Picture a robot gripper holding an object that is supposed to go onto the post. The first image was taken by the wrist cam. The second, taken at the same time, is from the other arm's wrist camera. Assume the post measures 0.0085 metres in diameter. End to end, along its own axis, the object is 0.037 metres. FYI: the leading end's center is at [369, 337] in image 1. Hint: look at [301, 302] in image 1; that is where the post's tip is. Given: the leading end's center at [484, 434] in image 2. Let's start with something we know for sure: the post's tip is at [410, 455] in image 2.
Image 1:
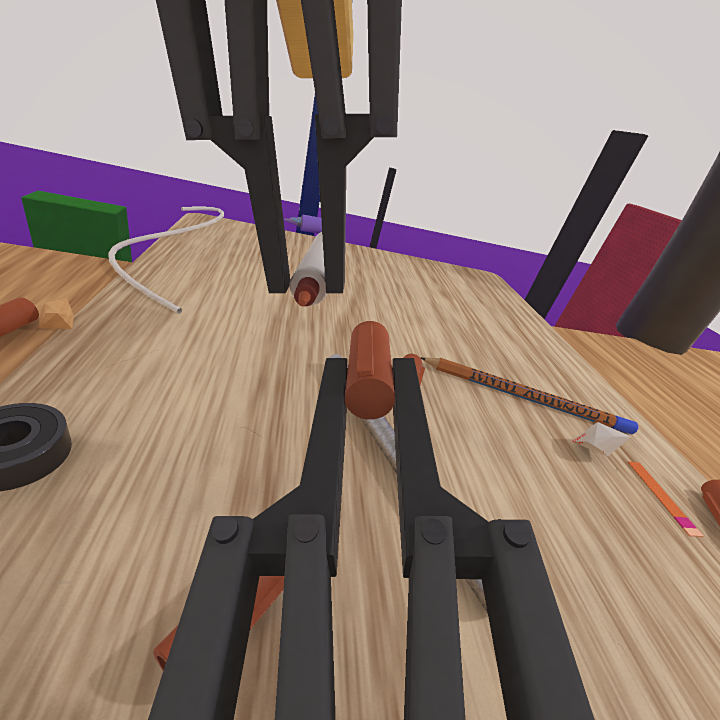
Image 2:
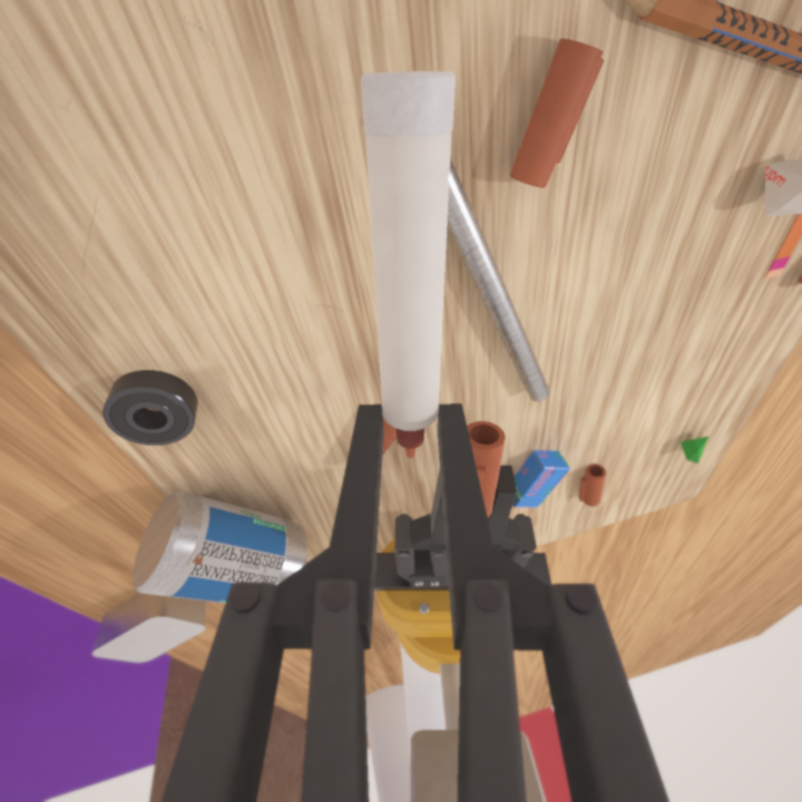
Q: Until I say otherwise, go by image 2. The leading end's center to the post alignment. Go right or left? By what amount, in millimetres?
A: 22 mm left

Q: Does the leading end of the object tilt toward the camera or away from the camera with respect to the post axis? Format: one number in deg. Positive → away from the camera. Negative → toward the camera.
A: 0

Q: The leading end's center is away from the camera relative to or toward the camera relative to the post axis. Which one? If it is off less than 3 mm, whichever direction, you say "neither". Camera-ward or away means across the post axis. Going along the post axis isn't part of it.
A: away
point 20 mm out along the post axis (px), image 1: [291, 327]
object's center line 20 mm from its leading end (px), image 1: [369, 366]
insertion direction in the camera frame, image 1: [0.02, -0.49, 0.87]
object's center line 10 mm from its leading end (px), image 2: [481, 456]
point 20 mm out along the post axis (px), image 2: [410, 498]
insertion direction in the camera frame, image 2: [-0.02, -0.78, -0.63]
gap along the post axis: 3 mm
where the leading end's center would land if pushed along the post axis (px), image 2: [485, 427]
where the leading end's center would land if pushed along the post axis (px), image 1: [369, 334]

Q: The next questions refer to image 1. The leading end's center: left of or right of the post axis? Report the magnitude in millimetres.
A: 25 mm right

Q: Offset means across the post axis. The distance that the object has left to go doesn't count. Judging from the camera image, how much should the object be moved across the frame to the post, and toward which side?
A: 25 mm toward the left
